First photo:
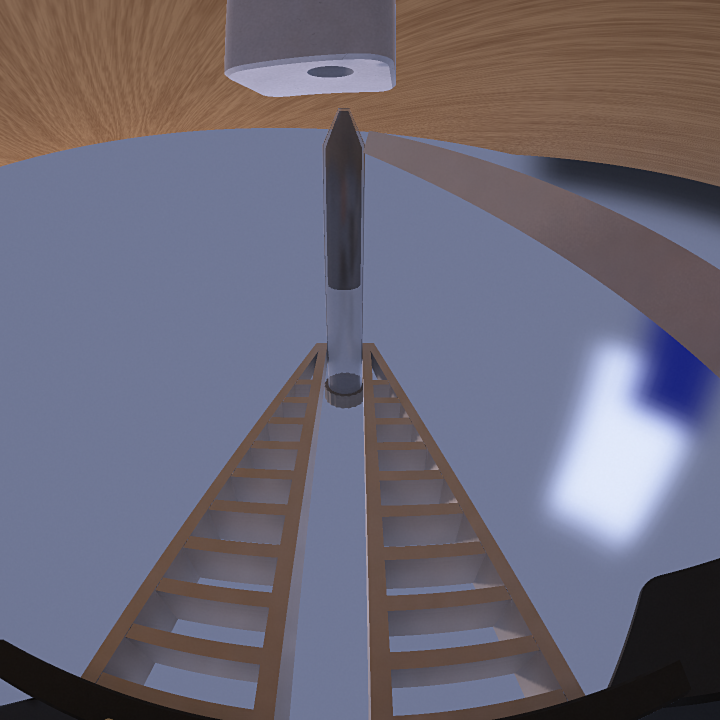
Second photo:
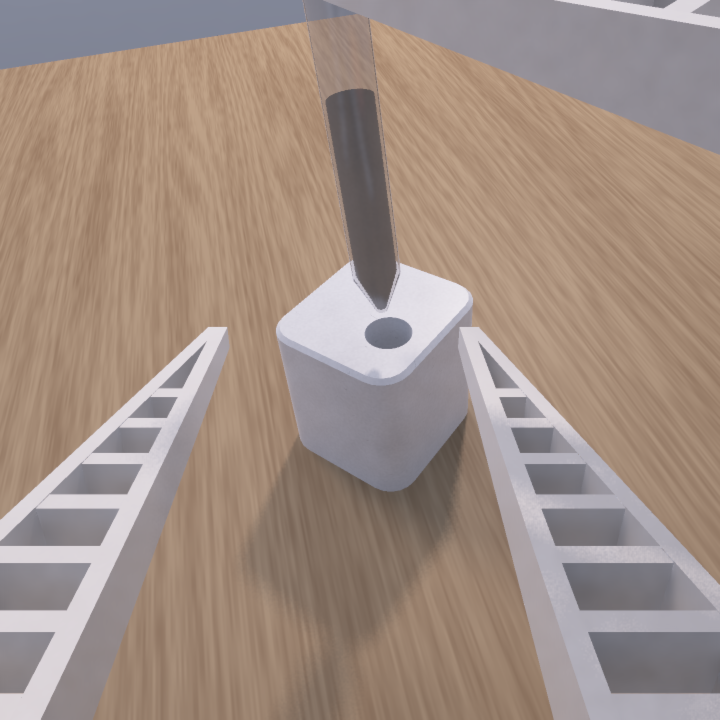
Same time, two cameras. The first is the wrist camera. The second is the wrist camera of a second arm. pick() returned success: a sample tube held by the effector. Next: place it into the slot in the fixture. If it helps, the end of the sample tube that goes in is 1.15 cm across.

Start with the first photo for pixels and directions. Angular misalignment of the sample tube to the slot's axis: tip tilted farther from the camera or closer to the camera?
Closer

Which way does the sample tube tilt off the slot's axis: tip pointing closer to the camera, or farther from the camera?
Closer

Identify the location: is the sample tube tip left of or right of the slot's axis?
Right

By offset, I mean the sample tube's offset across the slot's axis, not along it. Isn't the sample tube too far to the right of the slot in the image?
Yes

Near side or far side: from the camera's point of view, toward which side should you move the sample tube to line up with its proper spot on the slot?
Far side

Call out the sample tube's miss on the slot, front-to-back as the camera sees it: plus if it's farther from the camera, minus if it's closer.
-2.0 mm

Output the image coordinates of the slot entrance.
(330, 72)

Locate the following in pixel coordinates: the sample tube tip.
(343, 108)

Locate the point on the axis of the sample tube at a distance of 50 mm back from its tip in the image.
(344, 280)

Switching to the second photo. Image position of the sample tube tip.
(381, 309)

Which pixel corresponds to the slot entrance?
(388, 332)

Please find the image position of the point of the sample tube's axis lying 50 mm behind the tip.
(350, 104)

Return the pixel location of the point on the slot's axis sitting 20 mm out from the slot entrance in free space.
(384, 270)

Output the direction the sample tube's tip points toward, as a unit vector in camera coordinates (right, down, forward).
[0.14, 0.76, 0.63]

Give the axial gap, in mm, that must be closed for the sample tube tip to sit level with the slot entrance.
11.2 mm

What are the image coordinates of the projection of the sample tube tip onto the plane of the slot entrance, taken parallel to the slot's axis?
(384, 343)

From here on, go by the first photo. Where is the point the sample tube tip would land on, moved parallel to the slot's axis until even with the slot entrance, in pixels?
(343, 70)
